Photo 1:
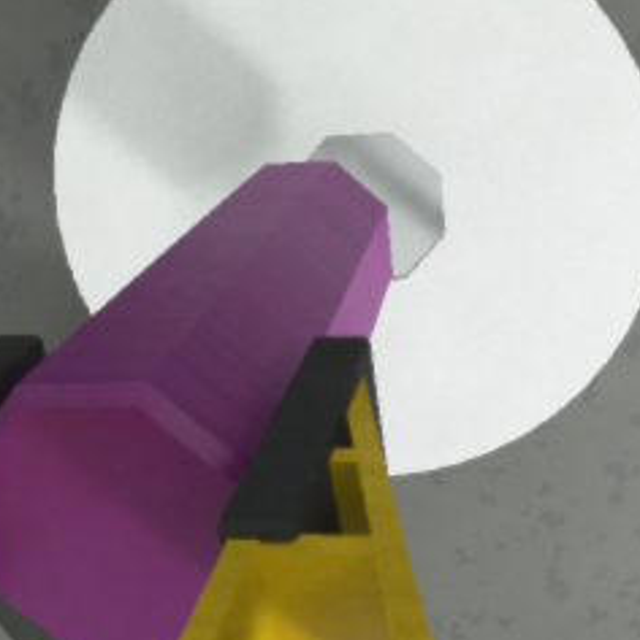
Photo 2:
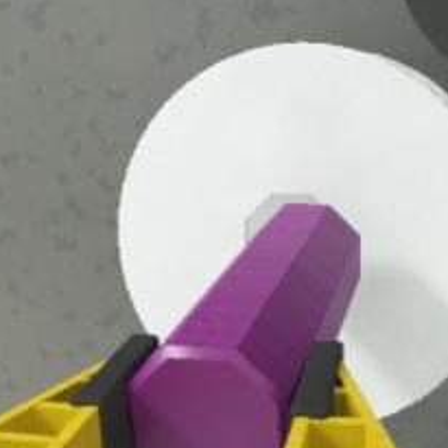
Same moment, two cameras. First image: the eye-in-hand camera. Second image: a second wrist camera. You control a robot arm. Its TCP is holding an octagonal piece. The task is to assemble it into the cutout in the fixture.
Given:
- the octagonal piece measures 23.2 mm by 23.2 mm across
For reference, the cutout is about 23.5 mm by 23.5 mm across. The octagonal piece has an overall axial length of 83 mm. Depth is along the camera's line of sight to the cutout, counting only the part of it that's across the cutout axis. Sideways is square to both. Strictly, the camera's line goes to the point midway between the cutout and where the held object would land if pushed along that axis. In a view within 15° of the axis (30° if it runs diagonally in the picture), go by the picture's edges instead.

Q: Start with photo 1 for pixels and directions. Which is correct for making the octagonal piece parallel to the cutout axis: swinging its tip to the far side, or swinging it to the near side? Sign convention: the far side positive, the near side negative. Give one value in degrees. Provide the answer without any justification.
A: -4

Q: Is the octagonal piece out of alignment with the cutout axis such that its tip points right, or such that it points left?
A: right

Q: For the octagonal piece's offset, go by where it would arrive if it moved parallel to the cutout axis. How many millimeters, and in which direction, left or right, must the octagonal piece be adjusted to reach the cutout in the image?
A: 6.4 mm, right

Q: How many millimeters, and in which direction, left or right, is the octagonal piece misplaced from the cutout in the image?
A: 6.4 mm, left

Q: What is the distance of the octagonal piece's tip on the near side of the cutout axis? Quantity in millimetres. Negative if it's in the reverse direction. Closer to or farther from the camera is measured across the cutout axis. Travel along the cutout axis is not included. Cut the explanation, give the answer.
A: -2.9

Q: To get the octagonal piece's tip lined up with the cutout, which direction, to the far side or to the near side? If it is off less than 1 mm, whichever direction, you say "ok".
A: near side
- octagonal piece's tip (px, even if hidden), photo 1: (309, 242)
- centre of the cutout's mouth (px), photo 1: (366, 209)
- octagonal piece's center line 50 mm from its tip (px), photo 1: (220, 374)
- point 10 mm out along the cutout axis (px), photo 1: (360, 231)
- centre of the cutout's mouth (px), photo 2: (291, 242)
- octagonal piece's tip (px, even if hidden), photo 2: (309, 253)
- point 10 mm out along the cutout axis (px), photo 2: (281, 250)
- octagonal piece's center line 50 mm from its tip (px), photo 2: (258, 338)
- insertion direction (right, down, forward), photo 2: [0.15, -0.22, 0.96]
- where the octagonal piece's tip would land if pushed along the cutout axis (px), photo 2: (320, 242)
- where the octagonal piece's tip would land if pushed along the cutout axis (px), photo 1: (320, 213)
